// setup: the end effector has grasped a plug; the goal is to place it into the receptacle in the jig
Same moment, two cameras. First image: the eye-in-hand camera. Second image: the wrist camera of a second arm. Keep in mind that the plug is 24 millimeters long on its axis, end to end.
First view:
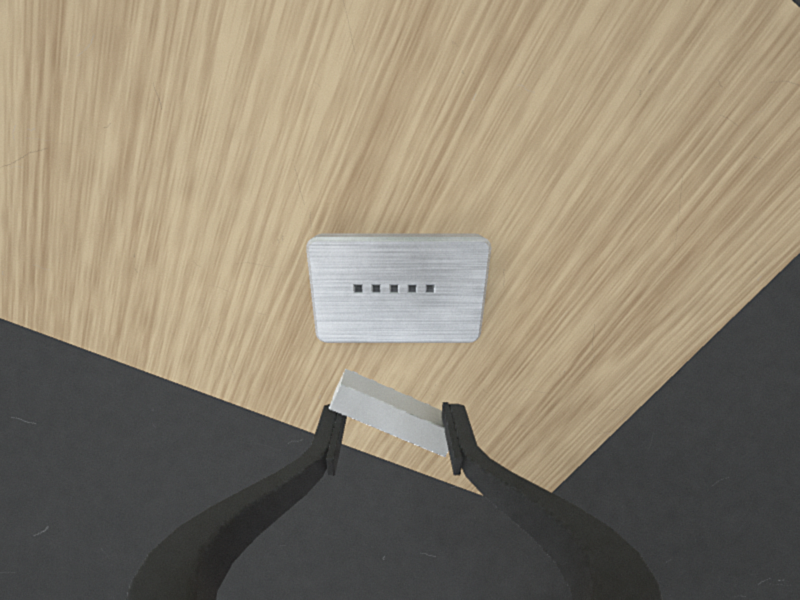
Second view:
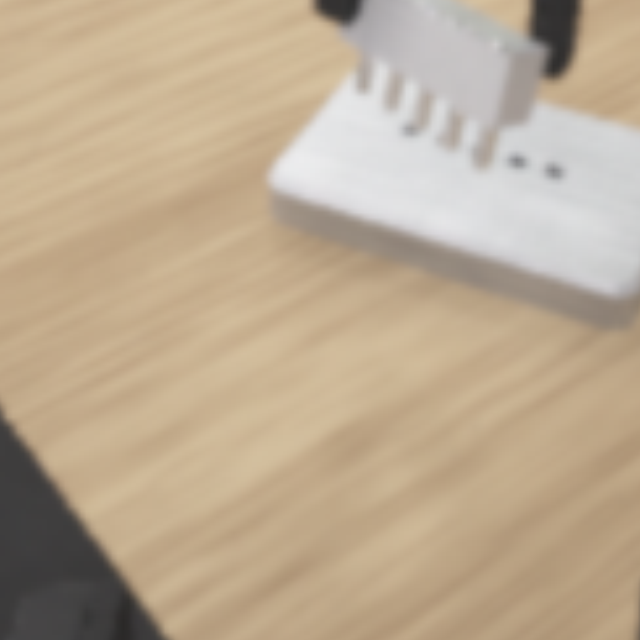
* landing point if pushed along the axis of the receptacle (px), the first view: (391, 352)
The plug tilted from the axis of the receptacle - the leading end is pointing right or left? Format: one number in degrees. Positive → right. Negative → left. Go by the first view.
-3.0
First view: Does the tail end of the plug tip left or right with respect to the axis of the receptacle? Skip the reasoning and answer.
right
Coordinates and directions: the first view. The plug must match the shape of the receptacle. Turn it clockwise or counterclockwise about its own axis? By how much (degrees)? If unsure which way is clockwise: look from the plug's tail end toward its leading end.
counterclockwise, 25.9°
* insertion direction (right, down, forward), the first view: [0.00, -0.37, 0.93]
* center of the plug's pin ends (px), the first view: (390, 390)
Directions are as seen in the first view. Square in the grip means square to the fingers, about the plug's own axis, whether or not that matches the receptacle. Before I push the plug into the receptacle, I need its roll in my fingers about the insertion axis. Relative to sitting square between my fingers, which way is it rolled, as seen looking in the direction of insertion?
Clockwise
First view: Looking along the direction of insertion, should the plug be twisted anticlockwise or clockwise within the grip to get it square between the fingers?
anticlockwise
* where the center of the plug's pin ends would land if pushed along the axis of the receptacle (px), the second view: (413, 244)
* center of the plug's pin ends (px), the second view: (418, 128)
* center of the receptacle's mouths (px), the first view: (394, 289)
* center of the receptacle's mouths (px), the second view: (482, 149)
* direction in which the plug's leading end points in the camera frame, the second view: [-0.18, 0.90, 0.40]
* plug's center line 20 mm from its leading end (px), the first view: (393, 415)
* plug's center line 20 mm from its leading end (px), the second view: (440, 24)
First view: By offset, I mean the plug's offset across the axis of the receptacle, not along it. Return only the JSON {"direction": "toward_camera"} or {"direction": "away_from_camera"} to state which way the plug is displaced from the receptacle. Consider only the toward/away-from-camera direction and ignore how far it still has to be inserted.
{"direction": "away_from_camera"}
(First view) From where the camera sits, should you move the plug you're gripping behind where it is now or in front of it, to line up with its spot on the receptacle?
In front
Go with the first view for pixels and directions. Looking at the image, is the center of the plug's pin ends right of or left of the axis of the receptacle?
left
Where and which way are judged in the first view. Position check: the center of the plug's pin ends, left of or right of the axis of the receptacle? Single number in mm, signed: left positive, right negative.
1
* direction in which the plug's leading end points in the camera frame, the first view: [-0.06, -0.11, 0.99]
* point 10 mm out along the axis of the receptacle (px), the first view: (394, 297)
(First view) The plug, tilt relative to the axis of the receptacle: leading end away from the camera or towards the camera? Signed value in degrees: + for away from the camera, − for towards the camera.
15.6
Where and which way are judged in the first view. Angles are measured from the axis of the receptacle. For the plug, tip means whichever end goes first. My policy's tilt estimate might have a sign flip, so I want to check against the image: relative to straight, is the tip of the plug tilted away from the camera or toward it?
The tip is tilted away from the camera.
